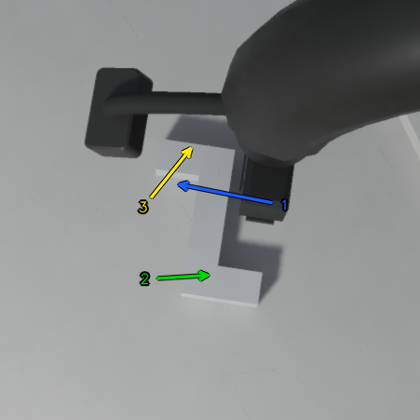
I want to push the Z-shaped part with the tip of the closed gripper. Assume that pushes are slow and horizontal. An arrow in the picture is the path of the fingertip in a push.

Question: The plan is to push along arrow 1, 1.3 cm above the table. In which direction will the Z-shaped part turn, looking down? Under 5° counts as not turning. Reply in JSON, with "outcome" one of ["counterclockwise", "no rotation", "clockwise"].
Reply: {"outcome": "counterclockwise"}

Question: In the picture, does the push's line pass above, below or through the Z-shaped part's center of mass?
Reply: Above it

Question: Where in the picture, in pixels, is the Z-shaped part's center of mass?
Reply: (208, 222)

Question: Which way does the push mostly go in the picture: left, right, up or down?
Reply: left

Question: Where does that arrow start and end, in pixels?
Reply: From (271, 202) to (179, 184)
